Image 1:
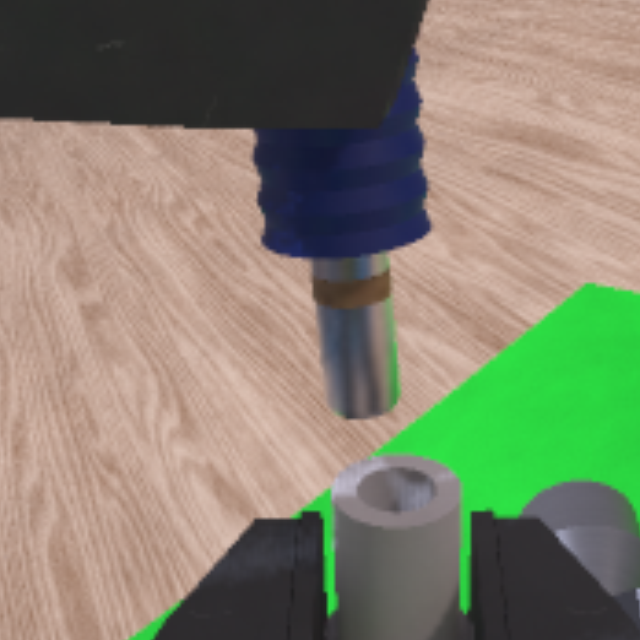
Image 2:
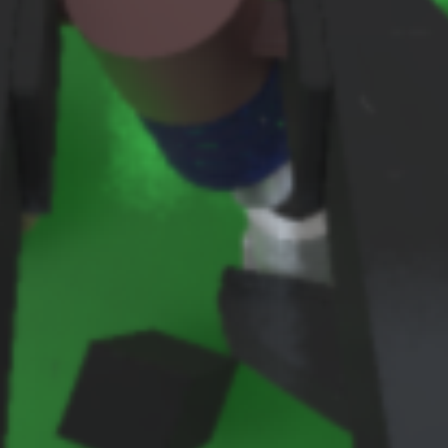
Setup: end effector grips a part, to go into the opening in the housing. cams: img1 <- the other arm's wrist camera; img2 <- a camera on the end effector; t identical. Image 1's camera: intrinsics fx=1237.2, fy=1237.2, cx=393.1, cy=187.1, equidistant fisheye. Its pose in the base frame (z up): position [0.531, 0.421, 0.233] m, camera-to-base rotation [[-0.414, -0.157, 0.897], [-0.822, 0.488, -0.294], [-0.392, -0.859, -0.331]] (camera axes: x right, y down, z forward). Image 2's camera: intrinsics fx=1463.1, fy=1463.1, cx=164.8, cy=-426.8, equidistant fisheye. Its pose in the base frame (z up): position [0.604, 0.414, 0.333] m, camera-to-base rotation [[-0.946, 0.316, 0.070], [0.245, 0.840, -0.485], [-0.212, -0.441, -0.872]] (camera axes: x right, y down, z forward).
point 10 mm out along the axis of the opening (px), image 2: (292, 151)
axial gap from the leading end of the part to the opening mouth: 7.0 mm
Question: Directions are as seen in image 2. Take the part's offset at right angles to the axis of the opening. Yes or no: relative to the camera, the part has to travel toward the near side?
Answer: No
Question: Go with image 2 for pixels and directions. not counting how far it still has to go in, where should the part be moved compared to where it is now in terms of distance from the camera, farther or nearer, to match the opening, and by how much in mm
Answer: farther, 1.7 mm
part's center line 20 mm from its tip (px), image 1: (341, 181)
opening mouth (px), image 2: (297, 192)
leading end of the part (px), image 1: (363, 405)
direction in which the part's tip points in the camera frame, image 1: [0.08, 0.96, 0.25]
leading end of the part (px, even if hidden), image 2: (262, 183)
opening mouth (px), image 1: (396, 489)
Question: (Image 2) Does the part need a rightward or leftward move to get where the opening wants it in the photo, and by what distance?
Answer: Rightward, 3.5 mm
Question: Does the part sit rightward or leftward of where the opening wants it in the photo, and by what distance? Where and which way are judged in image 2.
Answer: Leftward, 3.5 mm
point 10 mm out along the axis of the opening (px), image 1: (395, 390)
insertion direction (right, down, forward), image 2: [0.12, 0.75, 0.65]
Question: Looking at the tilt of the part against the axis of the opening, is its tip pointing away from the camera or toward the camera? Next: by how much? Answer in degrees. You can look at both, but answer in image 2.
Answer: away, 1.8 deg
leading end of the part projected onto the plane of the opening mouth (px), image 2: (267, 211)
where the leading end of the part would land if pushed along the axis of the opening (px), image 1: (365, 472)
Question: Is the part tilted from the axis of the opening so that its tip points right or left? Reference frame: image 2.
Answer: right
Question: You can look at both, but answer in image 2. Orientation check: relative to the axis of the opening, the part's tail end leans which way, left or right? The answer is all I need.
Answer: left
